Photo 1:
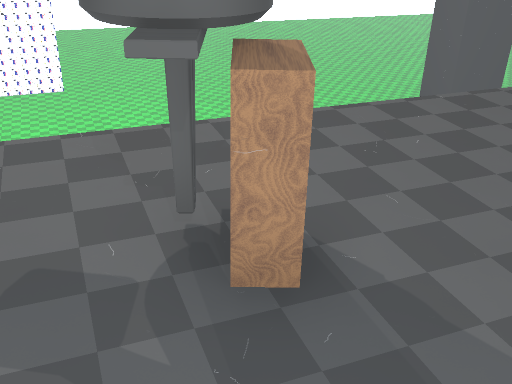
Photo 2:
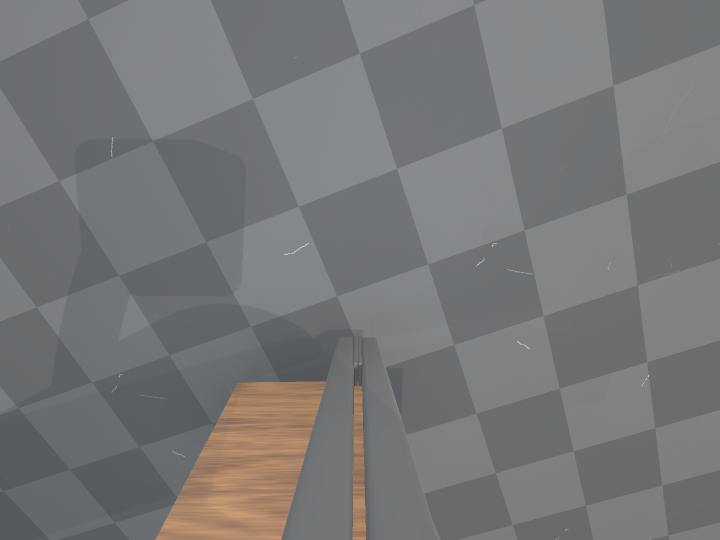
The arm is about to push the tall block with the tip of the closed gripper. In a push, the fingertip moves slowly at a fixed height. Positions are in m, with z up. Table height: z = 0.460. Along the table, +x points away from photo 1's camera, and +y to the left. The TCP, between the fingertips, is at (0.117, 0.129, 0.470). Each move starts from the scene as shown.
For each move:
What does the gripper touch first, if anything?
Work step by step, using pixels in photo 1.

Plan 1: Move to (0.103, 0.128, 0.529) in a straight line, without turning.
Path of the gripper's tip: (186, 208) to (180, 100)
Height above the table: 0.010 m to 0.069 m
Nothing is in the way.
Answer: Nothing

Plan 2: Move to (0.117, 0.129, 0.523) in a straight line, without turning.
Path of the gripper's tip: (186, 208) to (182, 101)
Height above the table: 0.010 m to 0.063 m
Nothing is in the way.
Answer: Nothing
